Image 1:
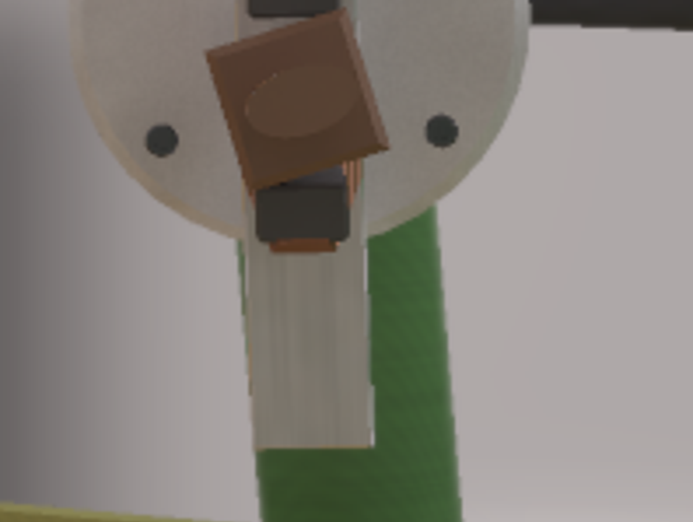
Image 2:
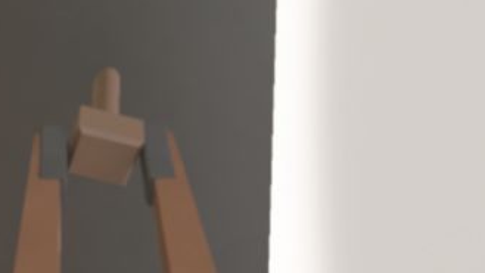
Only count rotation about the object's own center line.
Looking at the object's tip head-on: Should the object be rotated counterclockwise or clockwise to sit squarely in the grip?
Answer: Clockwise
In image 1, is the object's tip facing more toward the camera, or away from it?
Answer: Toward
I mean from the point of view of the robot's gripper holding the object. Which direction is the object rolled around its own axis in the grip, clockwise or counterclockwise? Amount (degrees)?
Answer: 15.0 deg clockwise
